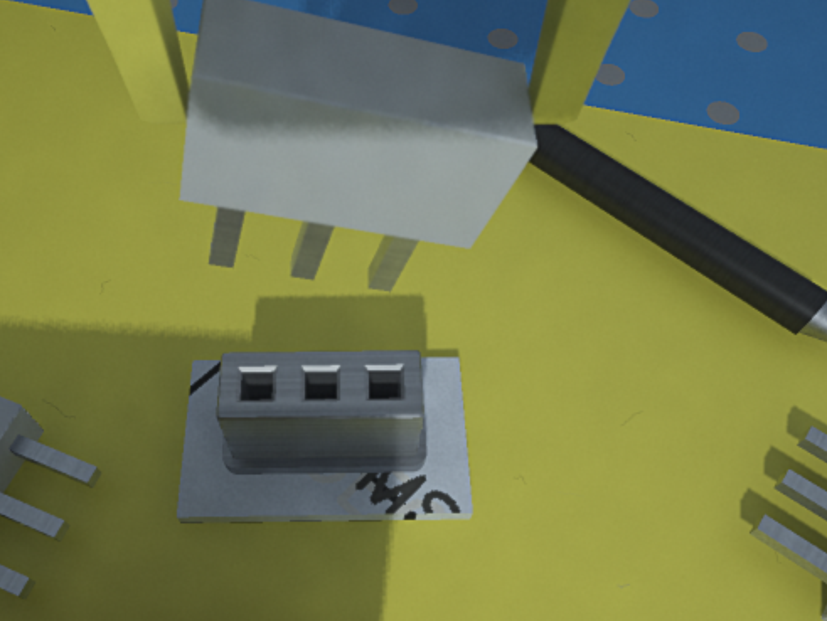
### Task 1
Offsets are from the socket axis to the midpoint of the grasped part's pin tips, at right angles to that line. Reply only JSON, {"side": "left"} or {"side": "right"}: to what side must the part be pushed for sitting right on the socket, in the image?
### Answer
{"side": "right"}
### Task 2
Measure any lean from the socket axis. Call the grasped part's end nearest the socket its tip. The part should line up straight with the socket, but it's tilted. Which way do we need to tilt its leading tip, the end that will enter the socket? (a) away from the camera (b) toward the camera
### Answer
b
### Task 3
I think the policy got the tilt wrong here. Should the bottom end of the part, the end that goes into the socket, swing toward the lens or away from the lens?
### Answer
toward
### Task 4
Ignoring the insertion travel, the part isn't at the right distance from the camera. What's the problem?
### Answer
It's too far from the camera.
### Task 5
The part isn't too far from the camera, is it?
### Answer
Yes, it is.
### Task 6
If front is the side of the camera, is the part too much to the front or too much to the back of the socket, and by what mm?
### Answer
Too much to the back, 2.5 mm.
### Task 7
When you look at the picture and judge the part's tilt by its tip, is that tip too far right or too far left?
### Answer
The tip is too far left.
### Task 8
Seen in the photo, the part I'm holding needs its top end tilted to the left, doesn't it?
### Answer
Yes
